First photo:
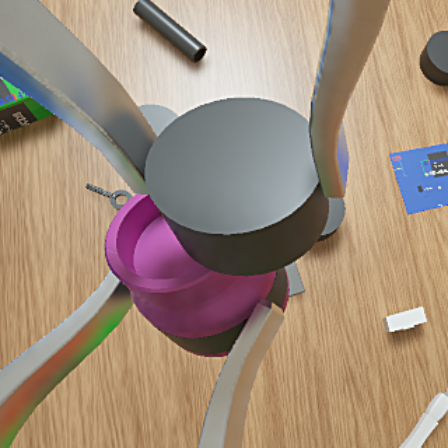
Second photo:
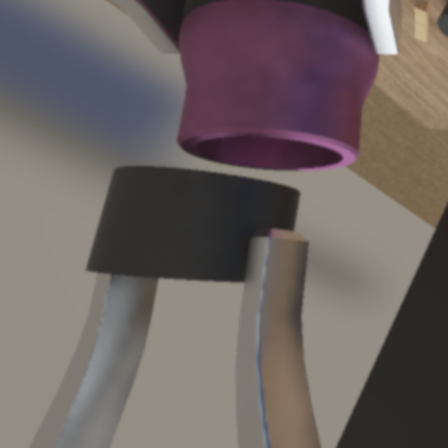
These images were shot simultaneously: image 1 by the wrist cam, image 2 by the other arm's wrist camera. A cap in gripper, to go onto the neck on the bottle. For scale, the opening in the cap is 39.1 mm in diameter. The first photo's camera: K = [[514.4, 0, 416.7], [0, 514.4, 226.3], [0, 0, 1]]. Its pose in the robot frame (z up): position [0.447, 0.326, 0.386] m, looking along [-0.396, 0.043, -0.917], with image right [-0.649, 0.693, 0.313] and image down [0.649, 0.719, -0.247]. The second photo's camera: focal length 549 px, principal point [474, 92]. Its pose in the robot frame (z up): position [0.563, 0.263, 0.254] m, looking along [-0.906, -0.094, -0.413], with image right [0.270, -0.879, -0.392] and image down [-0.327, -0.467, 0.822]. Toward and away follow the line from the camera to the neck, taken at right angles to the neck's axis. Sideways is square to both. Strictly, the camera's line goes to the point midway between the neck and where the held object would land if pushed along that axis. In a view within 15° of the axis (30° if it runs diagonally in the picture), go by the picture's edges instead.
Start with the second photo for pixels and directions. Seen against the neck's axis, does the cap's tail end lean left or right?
left

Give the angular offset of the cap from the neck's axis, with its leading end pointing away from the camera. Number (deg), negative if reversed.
-3.3

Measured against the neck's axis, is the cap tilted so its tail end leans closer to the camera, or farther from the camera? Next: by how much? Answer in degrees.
farther, 3.3 degrees

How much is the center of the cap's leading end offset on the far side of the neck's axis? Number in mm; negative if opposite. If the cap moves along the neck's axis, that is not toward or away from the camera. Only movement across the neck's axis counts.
20

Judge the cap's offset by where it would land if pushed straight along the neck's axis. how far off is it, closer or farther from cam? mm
farther, 20 mm
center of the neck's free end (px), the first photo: [174, 228]
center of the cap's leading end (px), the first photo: [253, 208]
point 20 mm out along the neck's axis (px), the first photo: [142, 187]
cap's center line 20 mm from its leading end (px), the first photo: [238, 164]
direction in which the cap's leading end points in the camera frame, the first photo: [-0.08, 0.51, 0.85]
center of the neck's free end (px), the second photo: [271, 154]
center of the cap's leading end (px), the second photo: [212, 182]
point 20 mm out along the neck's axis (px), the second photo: [259, 246]
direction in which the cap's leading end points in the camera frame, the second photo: [0.07, -0.95, 0.31]
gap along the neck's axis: 4 mm
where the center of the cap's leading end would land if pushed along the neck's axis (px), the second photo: [215, 167]
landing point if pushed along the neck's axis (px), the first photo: [257, 216]
